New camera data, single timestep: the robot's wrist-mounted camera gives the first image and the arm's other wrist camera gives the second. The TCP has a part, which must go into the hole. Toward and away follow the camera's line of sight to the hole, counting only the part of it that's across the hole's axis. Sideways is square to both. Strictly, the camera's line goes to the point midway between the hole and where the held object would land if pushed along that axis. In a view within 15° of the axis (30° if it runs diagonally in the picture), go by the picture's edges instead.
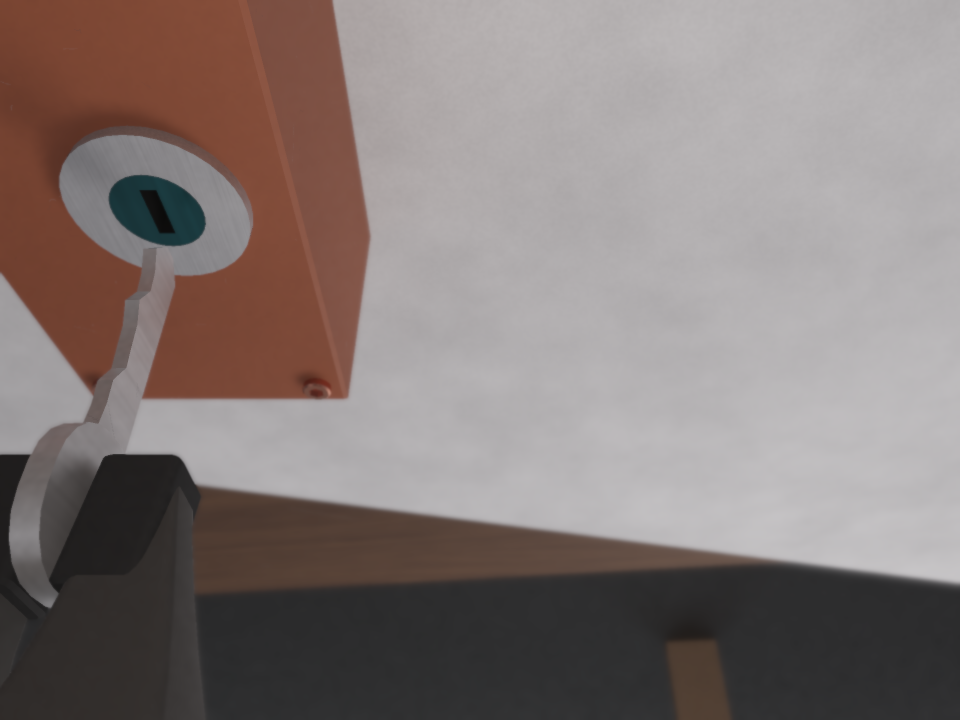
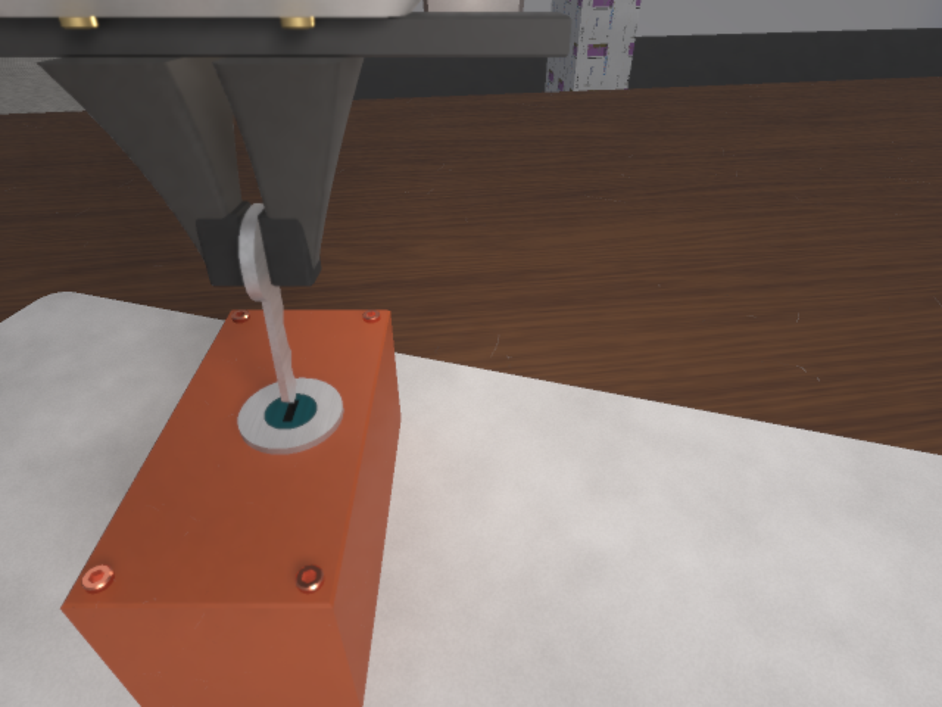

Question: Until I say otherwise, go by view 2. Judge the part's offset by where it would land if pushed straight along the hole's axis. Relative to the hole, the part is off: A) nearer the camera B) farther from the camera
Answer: A

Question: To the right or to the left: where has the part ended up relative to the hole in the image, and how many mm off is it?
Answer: To the right, 0.7 mm

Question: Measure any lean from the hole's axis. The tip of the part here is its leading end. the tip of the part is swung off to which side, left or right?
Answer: left
